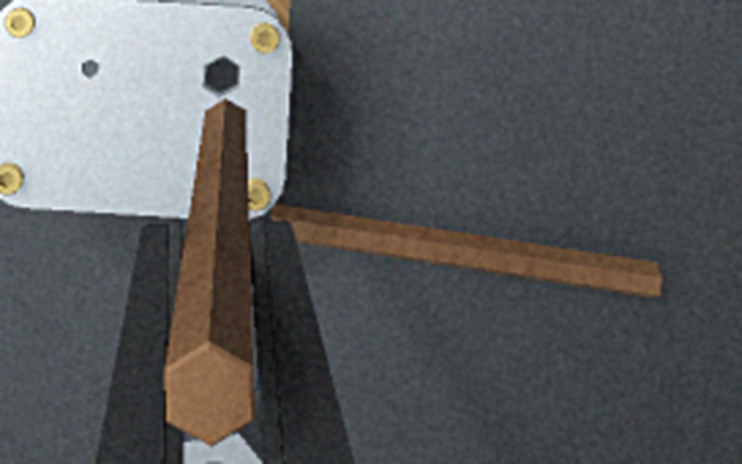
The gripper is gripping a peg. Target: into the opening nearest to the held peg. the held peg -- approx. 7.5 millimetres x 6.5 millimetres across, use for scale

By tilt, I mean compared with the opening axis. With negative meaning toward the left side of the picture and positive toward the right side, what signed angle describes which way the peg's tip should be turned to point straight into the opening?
-2.0°
